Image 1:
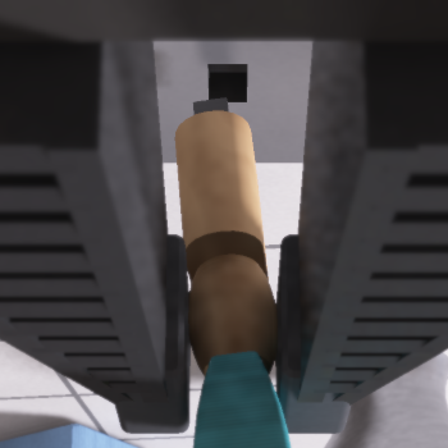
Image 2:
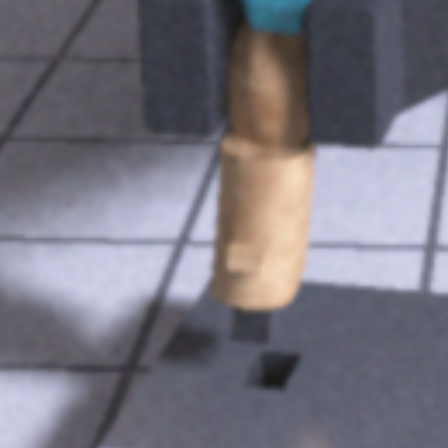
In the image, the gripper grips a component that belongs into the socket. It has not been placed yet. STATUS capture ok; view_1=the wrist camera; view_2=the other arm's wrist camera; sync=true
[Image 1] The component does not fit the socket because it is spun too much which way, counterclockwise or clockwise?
counterclockwise
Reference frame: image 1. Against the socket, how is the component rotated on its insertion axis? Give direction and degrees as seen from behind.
Anticlockwise 5.7°
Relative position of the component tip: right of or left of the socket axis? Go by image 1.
Left
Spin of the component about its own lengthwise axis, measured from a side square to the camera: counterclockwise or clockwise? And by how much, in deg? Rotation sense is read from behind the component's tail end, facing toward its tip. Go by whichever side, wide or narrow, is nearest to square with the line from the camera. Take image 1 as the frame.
3.1° counterclockwise
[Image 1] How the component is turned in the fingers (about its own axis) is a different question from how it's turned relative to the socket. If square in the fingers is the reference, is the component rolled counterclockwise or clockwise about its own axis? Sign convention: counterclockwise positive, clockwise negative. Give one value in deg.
+5.9
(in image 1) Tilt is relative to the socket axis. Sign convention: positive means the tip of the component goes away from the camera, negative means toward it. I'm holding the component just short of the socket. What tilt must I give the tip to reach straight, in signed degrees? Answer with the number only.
-6.9
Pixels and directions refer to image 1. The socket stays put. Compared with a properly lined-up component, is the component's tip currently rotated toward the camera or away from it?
The tip is rotated 6.9° away from the camera.
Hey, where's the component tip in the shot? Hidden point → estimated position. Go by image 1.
[213, 118]
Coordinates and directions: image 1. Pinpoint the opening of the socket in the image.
[227, 83]
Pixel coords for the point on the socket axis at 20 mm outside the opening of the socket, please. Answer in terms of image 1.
[227, 251]
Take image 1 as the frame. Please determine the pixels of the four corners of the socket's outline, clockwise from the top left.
[207, 64], [247, 64], [247, 102], [208, 102]
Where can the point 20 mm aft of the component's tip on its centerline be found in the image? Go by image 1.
[228, 277]
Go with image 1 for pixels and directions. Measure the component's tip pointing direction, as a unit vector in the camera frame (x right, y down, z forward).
[-0.08, -0.91, 0.40]
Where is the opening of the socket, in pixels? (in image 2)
[272, 370]
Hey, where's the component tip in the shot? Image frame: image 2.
[255, 330]
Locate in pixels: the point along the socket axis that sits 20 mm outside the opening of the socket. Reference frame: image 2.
[265, 180]
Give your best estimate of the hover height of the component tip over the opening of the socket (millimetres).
4.2
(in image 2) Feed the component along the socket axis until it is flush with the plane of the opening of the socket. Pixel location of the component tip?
[256, 369]
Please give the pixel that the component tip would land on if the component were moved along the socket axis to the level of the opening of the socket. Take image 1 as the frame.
[213, 84]
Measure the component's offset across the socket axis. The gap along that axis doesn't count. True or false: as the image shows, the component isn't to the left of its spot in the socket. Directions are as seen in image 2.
False
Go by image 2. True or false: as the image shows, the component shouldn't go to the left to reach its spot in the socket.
True
